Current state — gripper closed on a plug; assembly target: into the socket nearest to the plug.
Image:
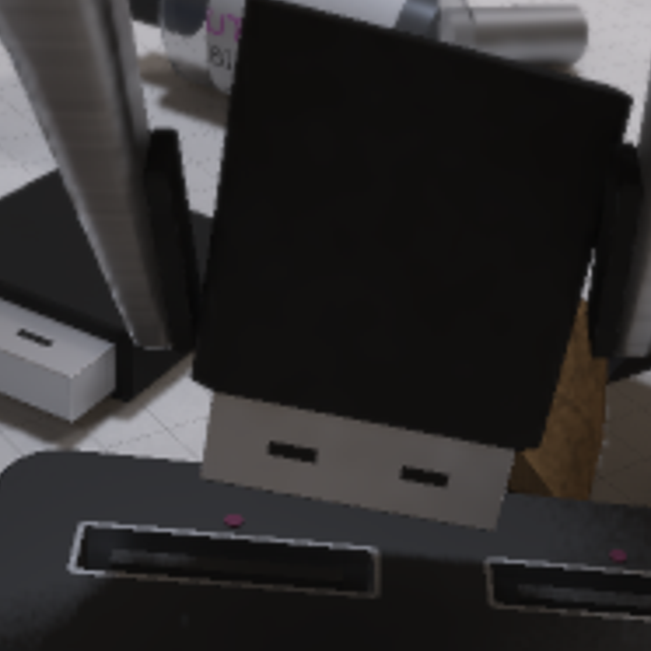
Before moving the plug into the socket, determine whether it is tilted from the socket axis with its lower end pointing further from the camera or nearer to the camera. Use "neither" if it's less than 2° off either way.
Nearer
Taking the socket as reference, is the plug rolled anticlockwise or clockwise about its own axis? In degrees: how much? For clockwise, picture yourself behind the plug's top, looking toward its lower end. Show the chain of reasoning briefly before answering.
Across its lower end, its midline runs from (202, 467) to (491, 519)
Matched to the socket, that would run from (201, 468) to (490, 518)
So it's rolled about 1° clockwise
So: Clockwise, 1°
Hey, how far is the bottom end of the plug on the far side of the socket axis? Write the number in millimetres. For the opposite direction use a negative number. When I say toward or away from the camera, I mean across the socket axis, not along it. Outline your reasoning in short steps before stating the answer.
Lower end at (349, 494), socket at (229, 559)
Gap along the axis ≈ 8.9 mm
Pushed straight in, it lands at (341, 558)
Its miss has a component of 13.4 px further from the camera
Scale that way ≈ 6.05 px/mm
Offset = 13.4 / 6.05 = 2.2 mm
So: 2.2
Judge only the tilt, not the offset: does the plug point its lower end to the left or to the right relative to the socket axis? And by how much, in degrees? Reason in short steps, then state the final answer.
Lower end at (349, 494)
30 mm back along its center line: (409, 205)
If it were straight, that would be at (385, 230)
The difference has a component of 25.4 px to the right
At about 10.92 px/mm, that's 25.4 / 10.92 = 2.3 mm
Its top leans asin(2.3 / 30) = 4° that way, so its lower end points to the left
So: Left, 4°
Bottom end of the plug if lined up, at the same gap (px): (233, 494)
